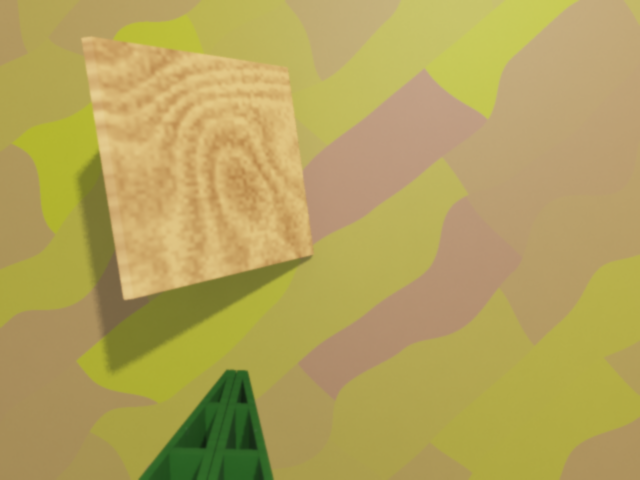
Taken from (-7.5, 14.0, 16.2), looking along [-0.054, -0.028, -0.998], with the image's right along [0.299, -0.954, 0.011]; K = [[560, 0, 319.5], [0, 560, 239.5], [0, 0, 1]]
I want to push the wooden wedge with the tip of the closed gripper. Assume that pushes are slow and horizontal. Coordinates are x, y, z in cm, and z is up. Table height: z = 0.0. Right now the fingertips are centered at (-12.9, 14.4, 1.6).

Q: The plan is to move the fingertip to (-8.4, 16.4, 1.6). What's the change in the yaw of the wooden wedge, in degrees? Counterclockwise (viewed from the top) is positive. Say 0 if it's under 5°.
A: 0

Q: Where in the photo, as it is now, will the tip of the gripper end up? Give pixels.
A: (213, 211)

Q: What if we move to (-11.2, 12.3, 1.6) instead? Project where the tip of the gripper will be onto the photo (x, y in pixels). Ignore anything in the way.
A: (330, 359)

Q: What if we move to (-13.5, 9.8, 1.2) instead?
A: (392, 459)
